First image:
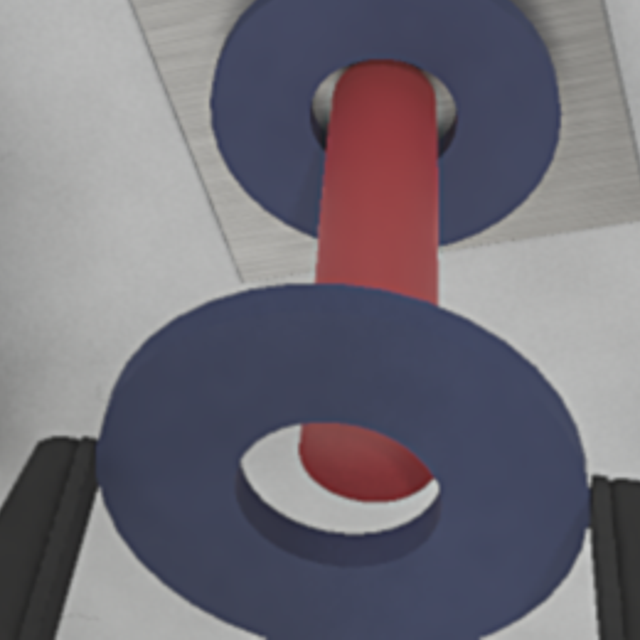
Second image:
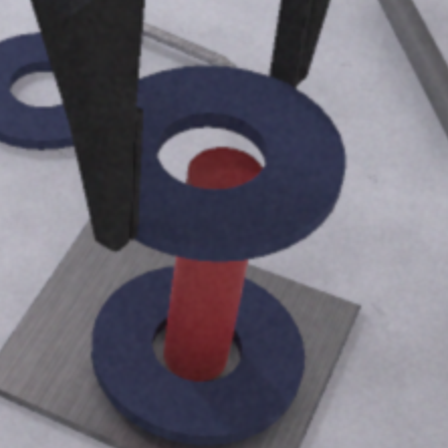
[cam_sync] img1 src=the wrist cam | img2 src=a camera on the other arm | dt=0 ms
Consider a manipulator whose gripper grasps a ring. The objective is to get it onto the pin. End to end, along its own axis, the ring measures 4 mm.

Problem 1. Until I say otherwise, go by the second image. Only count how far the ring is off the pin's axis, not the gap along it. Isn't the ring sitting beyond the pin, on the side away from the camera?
No

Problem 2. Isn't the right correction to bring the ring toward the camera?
No

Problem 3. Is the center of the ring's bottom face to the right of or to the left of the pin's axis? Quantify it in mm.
3.2 mm left

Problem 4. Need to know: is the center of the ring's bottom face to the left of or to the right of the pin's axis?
Left

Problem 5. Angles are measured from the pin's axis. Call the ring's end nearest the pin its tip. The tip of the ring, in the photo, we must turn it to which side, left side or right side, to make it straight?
left

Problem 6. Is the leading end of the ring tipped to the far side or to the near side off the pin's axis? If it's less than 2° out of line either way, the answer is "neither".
neither

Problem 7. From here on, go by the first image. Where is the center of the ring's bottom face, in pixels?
[340, 463]

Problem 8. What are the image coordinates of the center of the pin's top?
[369, 455]

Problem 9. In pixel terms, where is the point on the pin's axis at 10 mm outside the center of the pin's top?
[365, 538]

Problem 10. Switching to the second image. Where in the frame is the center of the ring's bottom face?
[210, 164]

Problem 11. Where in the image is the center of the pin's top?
[226, 173]

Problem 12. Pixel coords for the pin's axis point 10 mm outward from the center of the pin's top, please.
[232, 136]

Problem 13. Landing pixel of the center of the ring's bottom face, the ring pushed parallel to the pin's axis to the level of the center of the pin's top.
[208, 175]

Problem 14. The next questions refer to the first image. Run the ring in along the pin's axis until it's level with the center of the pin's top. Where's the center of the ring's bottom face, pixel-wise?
[342, 439]

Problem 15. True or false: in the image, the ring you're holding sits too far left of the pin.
True

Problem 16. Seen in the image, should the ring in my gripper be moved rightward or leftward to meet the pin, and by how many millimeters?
Rightward, 2.9 mm

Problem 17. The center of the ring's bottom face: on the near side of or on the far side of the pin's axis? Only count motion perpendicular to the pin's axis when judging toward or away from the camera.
Near side

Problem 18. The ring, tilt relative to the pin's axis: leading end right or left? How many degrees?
2° right

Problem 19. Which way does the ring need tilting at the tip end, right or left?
Left
